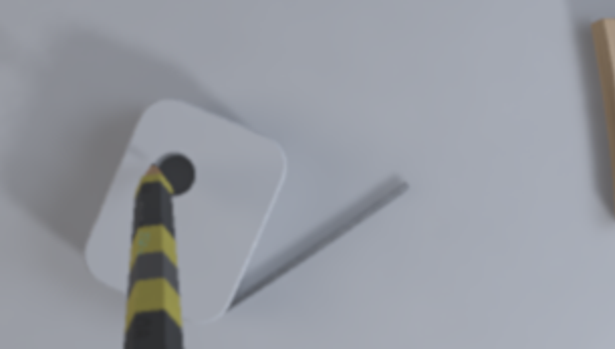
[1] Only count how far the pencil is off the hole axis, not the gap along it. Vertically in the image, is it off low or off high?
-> High

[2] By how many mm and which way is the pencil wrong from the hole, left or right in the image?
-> 7 mm left

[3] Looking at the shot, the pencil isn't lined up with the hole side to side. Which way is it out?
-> Left

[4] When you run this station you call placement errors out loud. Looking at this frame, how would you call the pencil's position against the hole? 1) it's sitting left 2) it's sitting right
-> 1

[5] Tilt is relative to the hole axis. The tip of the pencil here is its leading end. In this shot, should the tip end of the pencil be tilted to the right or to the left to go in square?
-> It should be tilted to the right.

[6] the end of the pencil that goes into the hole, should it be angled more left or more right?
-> right

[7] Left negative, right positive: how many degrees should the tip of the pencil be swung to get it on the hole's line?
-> 4.6°

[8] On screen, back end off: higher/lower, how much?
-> Lower, 19.7°

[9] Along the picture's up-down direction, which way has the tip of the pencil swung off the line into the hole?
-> Upward
